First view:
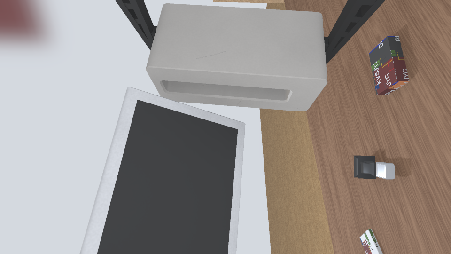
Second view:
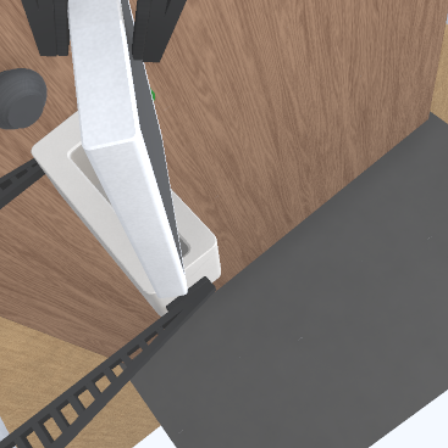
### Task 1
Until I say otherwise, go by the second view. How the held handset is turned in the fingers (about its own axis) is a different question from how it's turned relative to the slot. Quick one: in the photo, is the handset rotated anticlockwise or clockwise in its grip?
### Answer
It's rotated anticlockwise in its grip.
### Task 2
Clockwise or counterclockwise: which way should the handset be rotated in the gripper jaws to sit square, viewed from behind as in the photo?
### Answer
Clockwise
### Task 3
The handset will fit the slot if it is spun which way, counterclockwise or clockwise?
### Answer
counterclockwise
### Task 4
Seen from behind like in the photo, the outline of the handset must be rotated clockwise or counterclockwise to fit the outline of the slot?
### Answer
counterclockwise
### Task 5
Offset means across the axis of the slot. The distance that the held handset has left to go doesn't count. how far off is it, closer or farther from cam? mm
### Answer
closer, 14.8 mm
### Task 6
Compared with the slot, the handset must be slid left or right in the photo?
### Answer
Left
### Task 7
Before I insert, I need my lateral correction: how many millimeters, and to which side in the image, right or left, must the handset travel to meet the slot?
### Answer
9.5 mm, left
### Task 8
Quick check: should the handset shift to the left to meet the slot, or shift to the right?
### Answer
It should shift to the left.
